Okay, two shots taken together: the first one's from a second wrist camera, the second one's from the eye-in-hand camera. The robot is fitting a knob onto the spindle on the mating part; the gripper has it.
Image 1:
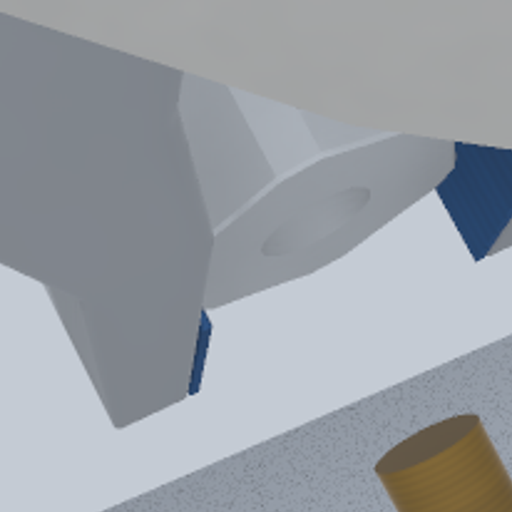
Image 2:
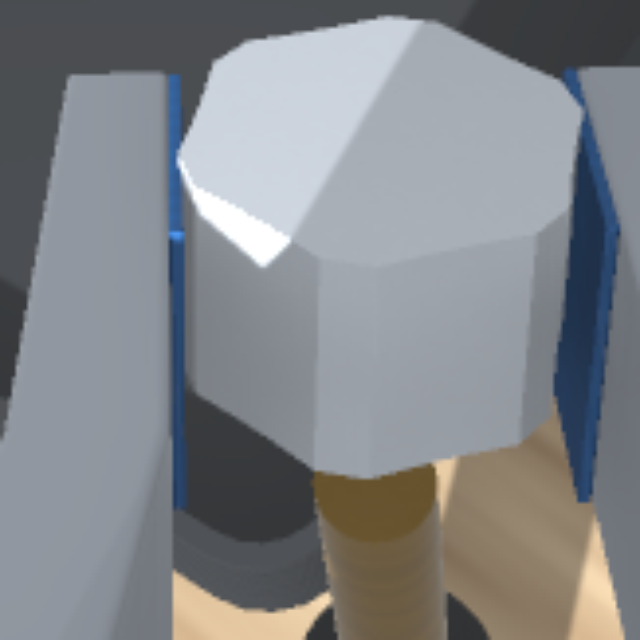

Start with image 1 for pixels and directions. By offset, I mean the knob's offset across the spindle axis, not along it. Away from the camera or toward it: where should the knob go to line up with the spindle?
Toward it

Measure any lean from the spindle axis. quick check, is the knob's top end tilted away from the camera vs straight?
yes

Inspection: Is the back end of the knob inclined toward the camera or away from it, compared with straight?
The back end is inclined 22° away from the camera.
